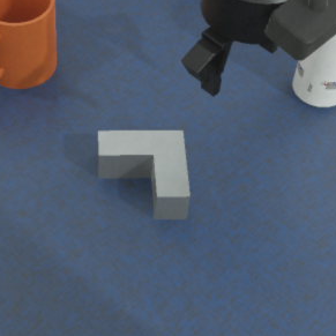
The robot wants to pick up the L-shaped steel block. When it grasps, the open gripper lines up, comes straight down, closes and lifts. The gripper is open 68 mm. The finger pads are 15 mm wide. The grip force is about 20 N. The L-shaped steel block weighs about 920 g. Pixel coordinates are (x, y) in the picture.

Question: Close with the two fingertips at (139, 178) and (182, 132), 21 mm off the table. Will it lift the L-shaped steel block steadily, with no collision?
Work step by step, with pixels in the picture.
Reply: Way in: clear.
The fingers overlap it by 12 mm from their tips.
Width at the pads: 49 mm
Once gripped, the pads press on it about 20° from head-on.
Weight: about 920 g
Center of mass: (151, 166), 14 mm horizontally from the middle of where it's gripped
The pads can hold that.
Answer: Yes.
